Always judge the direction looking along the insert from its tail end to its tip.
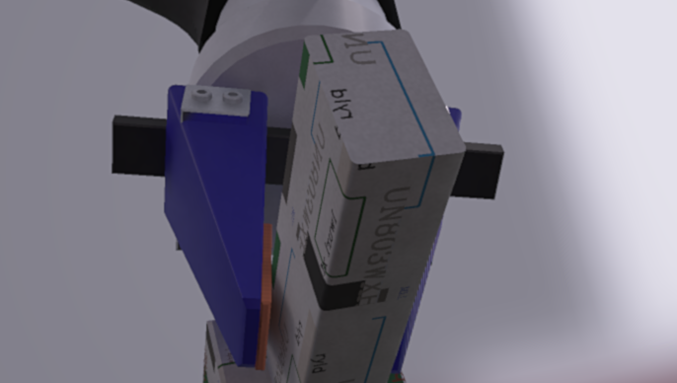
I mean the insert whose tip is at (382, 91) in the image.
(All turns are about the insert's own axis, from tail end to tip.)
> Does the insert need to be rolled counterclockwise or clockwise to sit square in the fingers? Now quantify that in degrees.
Counterclockwise, 15°

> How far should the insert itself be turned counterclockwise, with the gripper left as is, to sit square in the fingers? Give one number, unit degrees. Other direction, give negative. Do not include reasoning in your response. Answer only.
15
